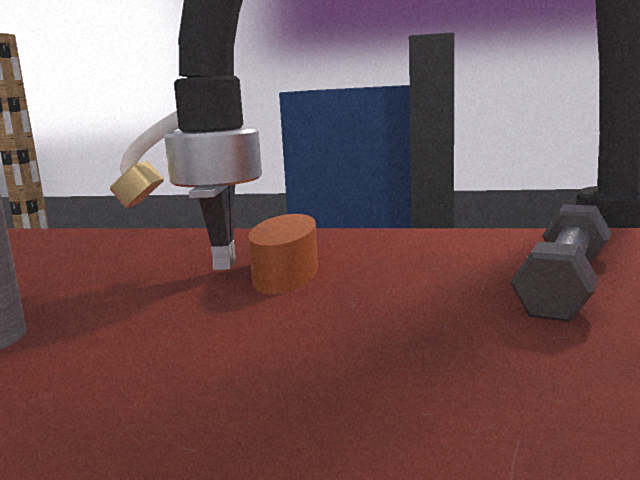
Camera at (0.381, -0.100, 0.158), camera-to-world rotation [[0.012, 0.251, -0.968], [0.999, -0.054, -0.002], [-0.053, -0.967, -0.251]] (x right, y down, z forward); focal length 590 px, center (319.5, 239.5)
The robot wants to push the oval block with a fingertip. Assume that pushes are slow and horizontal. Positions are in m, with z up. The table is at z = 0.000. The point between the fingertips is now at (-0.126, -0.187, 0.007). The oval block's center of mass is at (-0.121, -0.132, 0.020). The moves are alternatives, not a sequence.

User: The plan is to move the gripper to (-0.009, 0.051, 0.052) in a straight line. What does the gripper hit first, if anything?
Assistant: The oval block

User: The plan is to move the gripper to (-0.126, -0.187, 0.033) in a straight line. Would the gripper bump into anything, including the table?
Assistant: No

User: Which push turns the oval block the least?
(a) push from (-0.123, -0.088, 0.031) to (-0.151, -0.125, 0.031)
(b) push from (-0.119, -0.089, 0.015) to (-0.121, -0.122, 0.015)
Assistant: (b)

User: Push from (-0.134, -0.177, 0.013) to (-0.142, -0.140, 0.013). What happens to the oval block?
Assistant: It slides, and turns clockwise by about 15° (seen from above).

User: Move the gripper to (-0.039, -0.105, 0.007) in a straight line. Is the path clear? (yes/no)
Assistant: no

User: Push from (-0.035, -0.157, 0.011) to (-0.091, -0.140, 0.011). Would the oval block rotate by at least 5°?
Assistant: No

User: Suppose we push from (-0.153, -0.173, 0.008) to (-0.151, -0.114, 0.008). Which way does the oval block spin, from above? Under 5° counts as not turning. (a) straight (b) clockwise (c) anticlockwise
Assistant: b

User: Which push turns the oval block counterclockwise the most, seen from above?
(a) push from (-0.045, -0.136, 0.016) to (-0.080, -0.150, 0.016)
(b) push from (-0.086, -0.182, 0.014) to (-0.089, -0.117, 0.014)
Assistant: (b)

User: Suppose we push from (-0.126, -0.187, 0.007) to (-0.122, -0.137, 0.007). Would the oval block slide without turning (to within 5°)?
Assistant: Yes

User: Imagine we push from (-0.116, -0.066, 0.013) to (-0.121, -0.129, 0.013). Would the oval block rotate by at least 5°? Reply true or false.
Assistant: false

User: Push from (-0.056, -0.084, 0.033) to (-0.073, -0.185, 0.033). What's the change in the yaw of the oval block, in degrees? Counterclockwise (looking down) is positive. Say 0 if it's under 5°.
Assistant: -34

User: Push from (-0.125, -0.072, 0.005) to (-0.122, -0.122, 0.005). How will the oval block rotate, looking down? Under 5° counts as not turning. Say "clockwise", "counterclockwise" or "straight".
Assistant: straight
